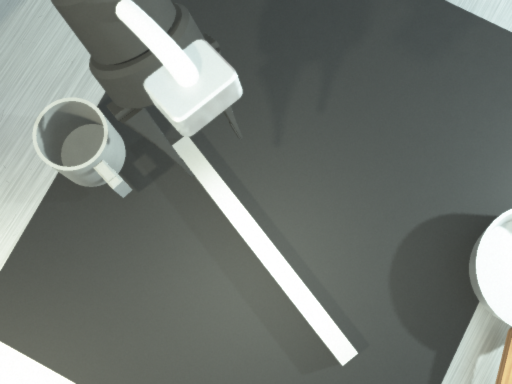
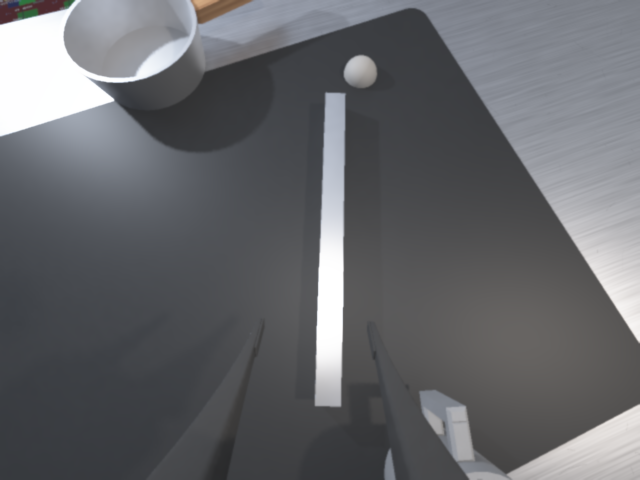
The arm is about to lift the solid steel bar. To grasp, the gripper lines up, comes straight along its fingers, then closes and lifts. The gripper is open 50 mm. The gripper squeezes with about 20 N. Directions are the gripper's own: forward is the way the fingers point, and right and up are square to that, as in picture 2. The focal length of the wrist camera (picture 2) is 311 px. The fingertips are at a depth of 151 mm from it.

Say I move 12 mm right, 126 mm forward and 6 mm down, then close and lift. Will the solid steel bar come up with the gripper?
Yes.

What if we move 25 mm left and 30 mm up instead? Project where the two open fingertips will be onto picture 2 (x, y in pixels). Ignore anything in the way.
(205, 266) and (317, 269)

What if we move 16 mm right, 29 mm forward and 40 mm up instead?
(301, 223) and (397, 226)

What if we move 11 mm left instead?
(242, 321) and (345, 324)

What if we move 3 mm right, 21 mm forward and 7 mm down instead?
(277, 307) and (366, 310)

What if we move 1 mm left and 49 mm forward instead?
(276, 271) and (355, 273)

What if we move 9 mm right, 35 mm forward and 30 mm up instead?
(289, 237) and (380, 240)

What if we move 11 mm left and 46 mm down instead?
(248, 388) and (339, 390)

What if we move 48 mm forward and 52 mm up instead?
(274, 190) and (364, 193)
